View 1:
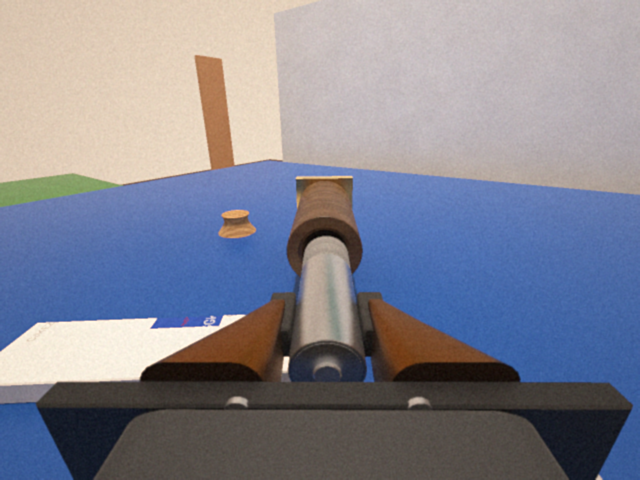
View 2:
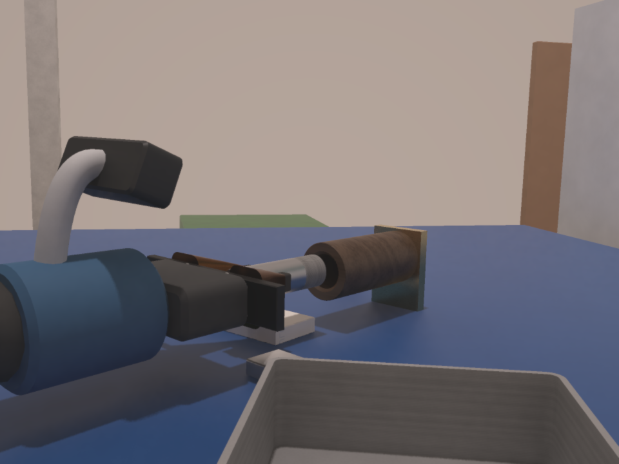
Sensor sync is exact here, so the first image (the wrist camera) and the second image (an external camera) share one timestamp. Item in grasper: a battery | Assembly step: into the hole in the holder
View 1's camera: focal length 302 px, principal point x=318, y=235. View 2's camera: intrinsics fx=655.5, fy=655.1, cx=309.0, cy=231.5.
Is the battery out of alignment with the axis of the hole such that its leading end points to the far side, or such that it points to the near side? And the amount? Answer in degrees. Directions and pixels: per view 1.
0 deg
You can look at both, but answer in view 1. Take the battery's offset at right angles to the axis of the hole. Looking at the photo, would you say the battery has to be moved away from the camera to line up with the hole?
Yes
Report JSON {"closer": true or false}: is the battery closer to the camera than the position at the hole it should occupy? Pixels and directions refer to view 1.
{"closer": true}
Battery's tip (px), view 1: x=326, y=256
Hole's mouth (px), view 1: x=324, y=252
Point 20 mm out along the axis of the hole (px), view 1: x=324, y=271
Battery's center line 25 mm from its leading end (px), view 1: x=326, y=283
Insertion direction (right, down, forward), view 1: [0.02, -0.37, 0.93]
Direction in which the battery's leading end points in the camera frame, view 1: [0.02, -0.37, 0.93]
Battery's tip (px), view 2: x=314, y=270
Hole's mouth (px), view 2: x=322, y=271
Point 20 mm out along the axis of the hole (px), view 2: x=302, y=276
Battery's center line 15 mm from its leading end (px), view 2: x=298, y=273
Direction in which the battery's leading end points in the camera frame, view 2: [0.67, -0.09, 0.74]
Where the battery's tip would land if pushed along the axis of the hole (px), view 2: x=323, y=268
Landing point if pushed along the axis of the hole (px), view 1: x=326, y=248
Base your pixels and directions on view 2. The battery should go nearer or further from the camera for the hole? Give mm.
Further, 1.5 mm.
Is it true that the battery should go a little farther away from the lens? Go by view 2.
Yes
